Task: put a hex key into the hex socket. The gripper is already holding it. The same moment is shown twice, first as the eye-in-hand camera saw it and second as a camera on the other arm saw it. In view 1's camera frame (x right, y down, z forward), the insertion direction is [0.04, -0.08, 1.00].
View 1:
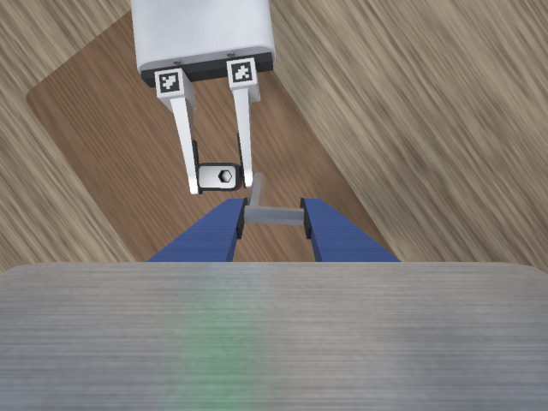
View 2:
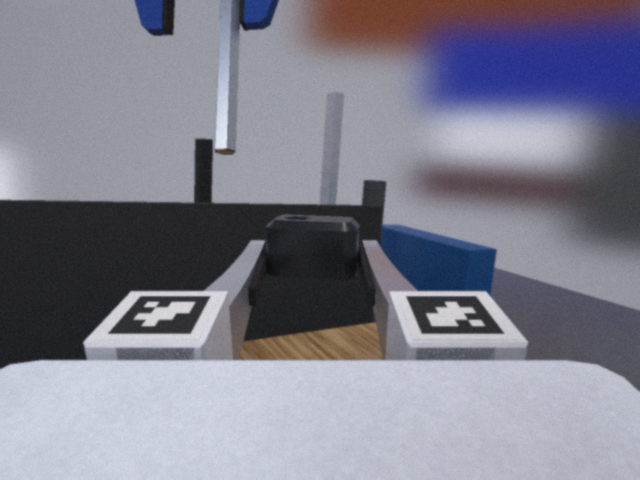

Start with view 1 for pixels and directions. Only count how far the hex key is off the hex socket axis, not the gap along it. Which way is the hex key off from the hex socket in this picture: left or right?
right

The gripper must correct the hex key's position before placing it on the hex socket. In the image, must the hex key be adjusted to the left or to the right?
To the left
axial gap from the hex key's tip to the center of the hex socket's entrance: 0.0187 m
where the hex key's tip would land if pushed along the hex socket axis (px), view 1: (261, 177)
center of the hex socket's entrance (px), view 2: (298, 217)

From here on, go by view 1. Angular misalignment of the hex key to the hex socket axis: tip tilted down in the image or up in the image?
up

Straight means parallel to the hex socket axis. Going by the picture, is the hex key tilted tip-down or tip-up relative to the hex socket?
tip-up
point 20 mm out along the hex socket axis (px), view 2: (299, 149)
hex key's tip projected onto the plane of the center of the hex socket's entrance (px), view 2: (226, 214)
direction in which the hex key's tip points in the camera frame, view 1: [0.00, -0.34, 0.94]
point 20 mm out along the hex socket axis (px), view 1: (218, 176)
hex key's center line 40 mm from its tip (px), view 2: (229, 24)
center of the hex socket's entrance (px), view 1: (224, 176)
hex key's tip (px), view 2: (225, 152)

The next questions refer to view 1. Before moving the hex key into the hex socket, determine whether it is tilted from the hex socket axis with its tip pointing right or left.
left

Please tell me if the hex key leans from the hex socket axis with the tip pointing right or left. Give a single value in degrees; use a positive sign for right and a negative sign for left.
-2.3
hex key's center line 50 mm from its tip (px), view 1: (254, 208)
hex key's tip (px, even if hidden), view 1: (259, 177)

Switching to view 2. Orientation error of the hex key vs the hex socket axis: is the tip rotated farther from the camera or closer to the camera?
closer

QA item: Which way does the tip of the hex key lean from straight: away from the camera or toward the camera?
The tip leans 15.0° toward the camera.
